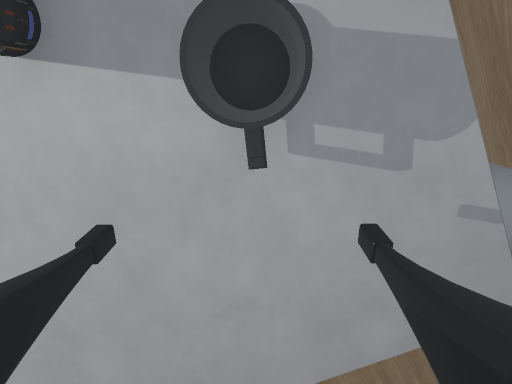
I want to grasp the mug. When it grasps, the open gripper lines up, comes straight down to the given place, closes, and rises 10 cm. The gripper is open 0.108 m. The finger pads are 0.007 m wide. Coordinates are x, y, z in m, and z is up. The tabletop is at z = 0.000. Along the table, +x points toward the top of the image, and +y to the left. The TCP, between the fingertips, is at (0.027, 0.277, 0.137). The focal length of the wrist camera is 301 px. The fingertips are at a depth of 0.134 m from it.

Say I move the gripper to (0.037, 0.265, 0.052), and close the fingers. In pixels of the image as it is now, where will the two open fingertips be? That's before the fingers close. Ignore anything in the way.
(184, 163) and (338, 162)

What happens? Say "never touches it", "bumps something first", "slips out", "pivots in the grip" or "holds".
holds
